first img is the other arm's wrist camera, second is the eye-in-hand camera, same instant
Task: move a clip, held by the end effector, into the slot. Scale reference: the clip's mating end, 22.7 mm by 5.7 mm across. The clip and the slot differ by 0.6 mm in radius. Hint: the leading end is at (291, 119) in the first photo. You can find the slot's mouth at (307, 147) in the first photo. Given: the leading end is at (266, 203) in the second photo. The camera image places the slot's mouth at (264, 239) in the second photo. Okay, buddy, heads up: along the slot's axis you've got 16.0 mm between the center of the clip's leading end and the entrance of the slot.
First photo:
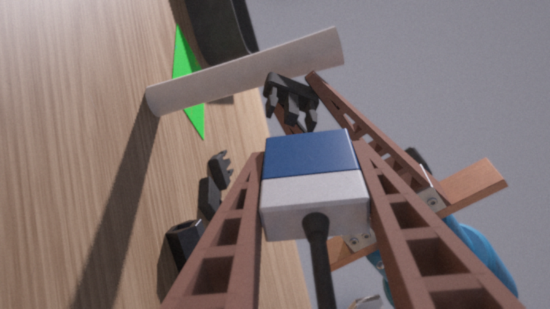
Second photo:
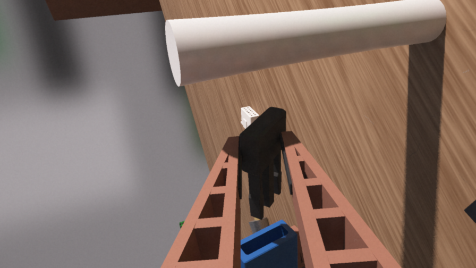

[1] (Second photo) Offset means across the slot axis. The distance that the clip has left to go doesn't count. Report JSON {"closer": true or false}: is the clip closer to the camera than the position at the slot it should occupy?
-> {"closer": false}
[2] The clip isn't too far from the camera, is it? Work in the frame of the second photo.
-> Yes, it is.
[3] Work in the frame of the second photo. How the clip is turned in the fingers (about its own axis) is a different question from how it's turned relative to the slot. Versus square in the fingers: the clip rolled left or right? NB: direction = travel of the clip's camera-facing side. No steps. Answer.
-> Left
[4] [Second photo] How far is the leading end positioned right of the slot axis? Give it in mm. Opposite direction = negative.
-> 2
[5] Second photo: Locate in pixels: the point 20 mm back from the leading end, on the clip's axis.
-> (265, 169)
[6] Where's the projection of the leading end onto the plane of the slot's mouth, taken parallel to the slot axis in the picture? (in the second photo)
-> (268, 228)
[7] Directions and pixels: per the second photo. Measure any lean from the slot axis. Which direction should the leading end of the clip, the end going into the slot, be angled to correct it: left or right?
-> right
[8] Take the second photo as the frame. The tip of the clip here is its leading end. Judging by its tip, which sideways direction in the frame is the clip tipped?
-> Left
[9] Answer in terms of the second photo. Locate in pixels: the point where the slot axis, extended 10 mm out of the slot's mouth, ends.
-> (263, 223)
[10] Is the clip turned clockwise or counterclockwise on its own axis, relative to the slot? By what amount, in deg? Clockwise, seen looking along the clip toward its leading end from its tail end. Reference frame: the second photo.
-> 29° counterclockwise
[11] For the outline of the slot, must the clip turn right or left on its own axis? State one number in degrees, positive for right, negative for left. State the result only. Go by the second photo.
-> -29
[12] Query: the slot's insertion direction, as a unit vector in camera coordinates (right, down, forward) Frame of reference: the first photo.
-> [-0.02, 0.51, -0.86]
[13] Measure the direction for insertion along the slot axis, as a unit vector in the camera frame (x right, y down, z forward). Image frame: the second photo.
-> [0.09, 0.87, 0.48]
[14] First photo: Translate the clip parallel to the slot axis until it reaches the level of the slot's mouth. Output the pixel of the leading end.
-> (292, 138)
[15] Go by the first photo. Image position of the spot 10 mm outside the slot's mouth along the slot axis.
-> (306, 135)
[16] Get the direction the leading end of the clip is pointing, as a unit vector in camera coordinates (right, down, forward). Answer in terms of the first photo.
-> [-0.02, 0.47, -0.88]
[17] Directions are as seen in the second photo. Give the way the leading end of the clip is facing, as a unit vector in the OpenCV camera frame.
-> [0.06, 0.85, 0.52]
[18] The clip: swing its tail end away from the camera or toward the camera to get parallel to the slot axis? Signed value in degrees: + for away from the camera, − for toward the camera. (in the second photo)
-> 3
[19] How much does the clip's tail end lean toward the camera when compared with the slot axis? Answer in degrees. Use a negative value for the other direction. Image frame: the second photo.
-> 3
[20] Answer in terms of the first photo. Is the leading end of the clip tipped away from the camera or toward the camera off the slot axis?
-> Toward
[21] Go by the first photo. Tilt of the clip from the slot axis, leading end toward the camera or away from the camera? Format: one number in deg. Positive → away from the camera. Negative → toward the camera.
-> -3
